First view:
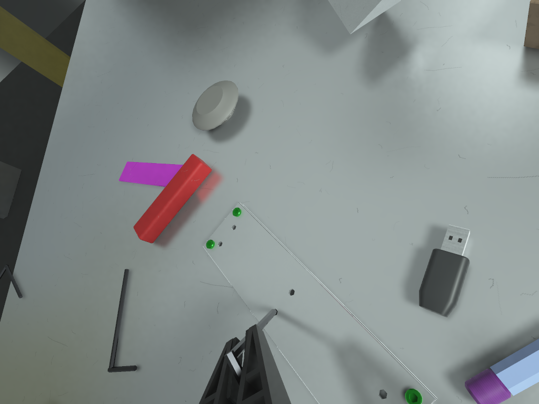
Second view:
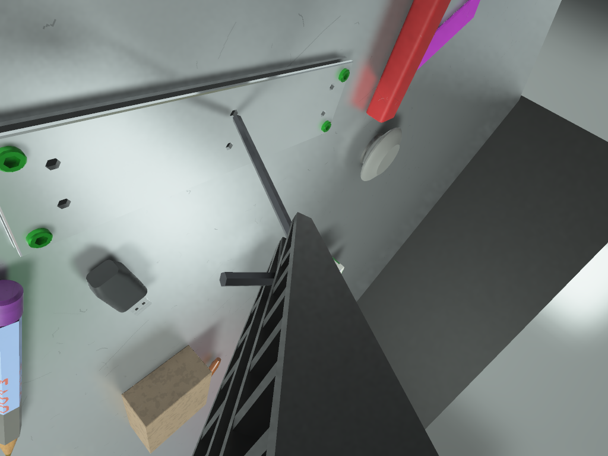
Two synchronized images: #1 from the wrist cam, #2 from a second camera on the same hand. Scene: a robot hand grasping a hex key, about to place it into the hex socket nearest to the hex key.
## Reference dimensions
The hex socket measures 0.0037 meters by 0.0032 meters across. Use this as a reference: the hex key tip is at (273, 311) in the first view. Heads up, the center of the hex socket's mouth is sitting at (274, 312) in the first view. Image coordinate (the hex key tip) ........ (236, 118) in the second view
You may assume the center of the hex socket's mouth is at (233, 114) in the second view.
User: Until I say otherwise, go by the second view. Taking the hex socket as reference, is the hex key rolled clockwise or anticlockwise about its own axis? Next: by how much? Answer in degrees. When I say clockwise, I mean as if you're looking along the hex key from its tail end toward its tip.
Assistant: Can't tell exactly from this view: somewhere between 49° clockwise and 13° clockwise. I'd look again from closer, or from another side.
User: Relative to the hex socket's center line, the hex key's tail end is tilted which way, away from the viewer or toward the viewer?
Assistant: toward
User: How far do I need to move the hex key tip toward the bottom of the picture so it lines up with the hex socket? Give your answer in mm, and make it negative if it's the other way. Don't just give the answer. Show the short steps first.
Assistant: Tip at (236, 118), hex socket at (233, 114)
Gap along the axis ≈ 2.0 mm
Pushed straight in, it lands at (233, 115)
Its miss has a component of 1.6 px toward the bottom of the picture
Scale that way ≈ 2.8 px/mm
Offset = 1.6 / 2.8 = 0.6 mm
Final answer: -0.6
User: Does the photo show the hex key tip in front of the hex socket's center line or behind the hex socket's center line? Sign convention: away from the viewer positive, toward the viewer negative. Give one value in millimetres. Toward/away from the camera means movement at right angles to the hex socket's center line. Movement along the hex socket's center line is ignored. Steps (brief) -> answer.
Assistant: The second view: tip at (236, 118), hex socket at (233, 114)
The first view: tip at (273, 311), hex socket at (274, 312)
Let g be the gap along the axis, d the offset away from the second view's camera, and s the offset downward in the second view
s ≈ 0.6 mm
In the second view it looks 1.6 mm out along the axis: 0.79 g + 0.62 d = 1.6
In the first view it looks -0.1 mm across the axis (down is positive): -0.96 d - 0.28 s = -0.1
Solving: g = 2.1 mm, d = -0.1 mm
Final answer: -0.1
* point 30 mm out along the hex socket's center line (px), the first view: (242, 305)
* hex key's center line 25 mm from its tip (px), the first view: (263, 323)
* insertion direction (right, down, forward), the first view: [0.51, 0.37, 0.78]
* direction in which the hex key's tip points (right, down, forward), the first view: [0.20, 0.13, 0.97]
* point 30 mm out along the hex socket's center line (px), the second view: (293, 160)
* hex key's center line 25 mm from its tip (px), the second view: (257, 163)
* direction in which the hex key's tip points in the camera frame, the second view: [-0.37, -0.74, 0.56]
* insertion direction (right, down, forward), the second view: [-0.72, -0.61, 0.32]
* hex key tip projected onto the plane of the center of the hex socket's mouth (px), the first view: (275, 312)
